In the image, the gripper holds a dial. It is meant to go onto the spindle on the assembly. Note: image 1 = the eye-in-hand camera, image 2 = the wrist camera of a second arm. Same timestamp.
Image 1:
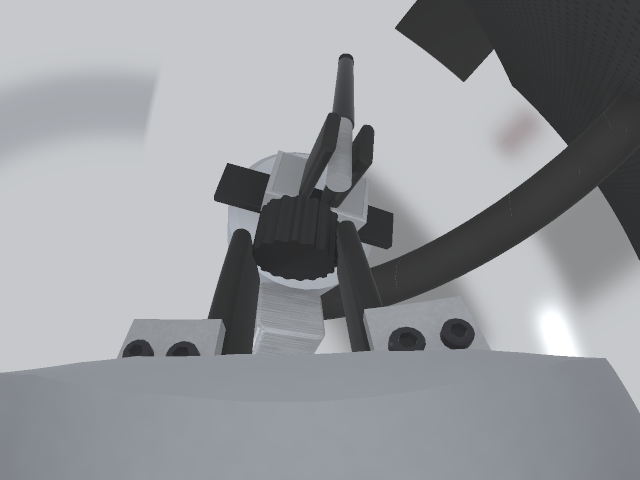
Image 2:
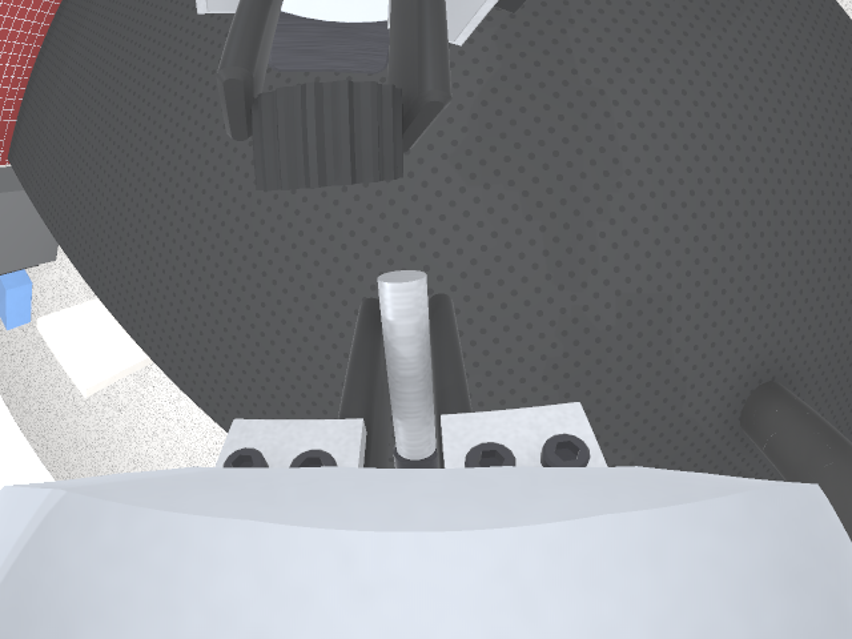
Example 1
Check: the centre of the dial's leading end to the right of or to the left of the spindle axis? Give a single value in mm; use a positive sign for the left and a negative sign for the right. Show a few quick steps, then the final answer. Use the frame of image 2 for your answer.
Leading end at [329, 180], spindle at [401, 276]
Gap along the axis ≈ 16.4 mm
Pushed straight on, it lands at [340, 285]
Its miss has a component of 61.7 px to the left
Scale that way ≈ 6.24 px/mm
Offset = 61.7 / 6.24 = 9.9 mm
Answer: 9.9
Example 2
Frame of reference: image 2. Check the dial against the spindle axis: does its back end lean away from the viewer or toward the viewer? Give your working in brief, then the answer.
Leading end at [329, 180]
10 mm back along its center line: [326, 115]
If it were straight, that would be at [325, 116]
The difference has a component of 1.0 px toward the viewer
At about 1.3 px/mm, that's 1.0 / 1.3 = 0.8 mm
Its back end leans asin(0.8 / 10) = 5° that way, so its leading end points away from the viewer
Answer: toward
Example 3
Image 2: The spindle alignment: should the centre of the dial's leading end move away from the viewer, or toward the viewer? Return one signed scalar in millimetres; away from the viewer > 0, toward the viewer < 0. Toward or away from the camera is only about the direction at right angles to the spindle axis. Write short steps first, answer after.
Image 2: leading end at [329, 180], spindle at [401, 276]
Image 1: leading end at [299, 220], spindle at [338, 182]
Let g be the gap along the axis, d the offset away from image 2's camera, and s the offset to the right in image 2
s ≈ -9.9 mm
In image 2 it looks 15.2 mm out along the axis: 0.97 g + 0.25 d + 0.02 s = 15.2
In image 1 it looks 11.0 mm out along the axis: 0.67 g - 0.73 d + 0.14 s = 11.0
Solving: g = 16.4 mm, d = -1.9 mm
Answer: 1.9
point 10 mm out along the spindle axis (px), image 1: [337, 205]
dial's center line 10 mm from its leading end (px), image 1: [295, 252]
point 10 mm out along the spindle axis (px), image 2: [397, 215]
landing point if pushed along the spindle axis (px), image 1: [306, 181]
